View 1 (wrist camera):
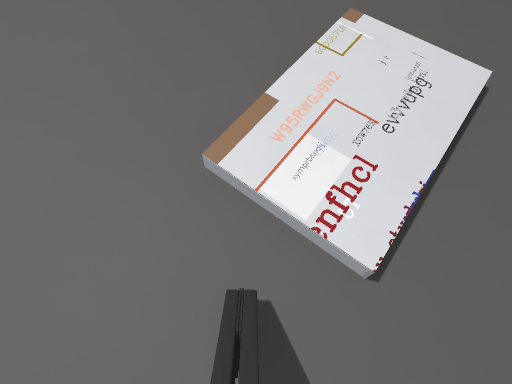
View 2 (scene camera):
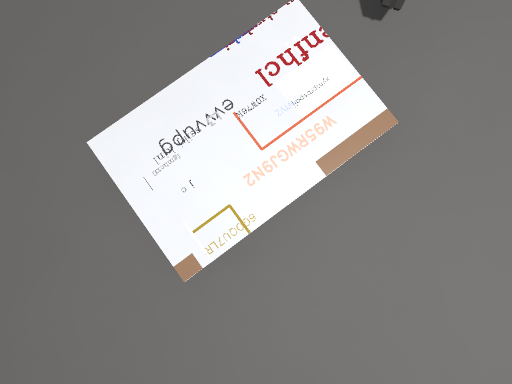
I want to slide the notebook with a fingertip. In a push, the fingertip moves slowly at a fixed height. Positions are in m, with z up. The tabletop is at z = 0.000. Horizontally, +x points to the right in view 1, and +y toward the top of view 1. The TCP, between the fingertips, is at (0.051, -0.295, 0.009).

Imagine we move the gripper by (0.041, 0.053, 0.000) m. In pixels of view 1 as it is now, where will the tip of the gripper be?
(325, 195)

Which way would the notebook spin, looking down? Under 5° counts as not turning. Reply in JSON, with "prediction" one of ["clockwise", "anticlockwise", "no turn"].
{"prediction": "no turn"}
